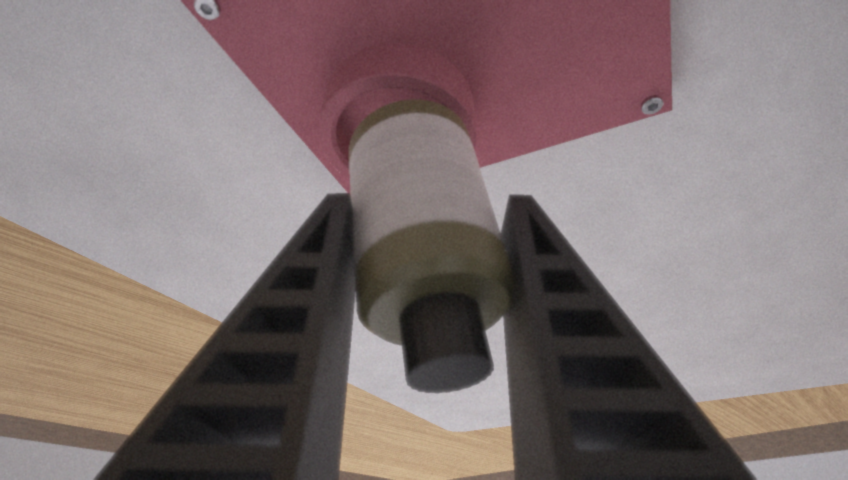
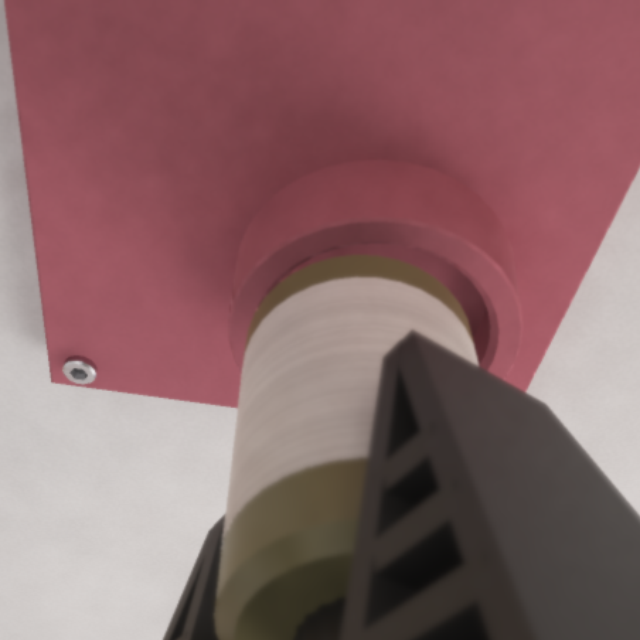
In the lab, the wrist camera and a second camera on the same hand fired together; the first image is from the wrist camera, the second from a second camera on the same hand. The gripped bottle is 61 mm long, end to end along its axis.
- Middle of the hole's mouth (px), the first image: (397, 142)
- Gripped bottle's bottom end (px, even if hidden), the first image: (409, 147)
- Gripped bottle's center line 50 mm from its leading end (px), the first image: (440, 320)
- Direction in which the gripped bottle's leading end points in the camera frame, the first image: [-0.13, -0.76, 0.63]
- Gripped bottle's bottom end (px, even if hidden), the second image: (358, 349)
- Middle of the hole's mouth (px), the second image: (374, 343)
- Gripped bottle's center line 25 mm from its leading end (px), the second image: (364, 475)
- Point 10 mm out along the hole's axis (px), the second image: (375, 394)
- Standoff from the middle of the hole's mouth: 8 mm
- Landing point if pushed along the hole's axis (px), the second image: (359, 311)
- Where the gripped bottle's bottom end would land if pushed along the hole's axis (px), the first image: (410, 127)
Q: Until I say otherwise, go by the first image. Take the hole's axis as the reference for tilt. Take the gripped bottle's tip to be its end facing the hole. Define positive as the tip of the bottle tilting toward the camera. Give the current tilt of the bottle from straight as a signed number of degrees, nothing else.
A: -4
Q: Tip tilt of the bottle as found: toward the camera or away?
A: As found, the tip is tilted 4° away from the camera.
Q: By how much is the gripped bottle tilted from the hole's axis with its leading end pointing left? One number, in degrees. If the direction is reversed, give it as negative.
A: +8
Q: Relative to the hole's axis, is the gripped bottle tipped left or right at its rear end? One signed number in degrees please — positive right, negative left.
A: +8
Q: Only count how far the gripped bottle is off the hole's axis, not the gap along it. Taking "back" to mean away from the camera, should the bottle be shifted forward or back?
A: back
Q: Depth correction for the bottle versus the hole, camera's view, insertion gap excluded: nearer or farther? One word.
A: farther
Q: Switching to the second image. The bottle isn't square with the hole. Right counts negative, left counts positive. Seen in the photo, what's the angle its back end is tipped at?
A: -2°
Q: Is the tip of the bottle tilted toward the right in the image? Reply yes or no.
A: no
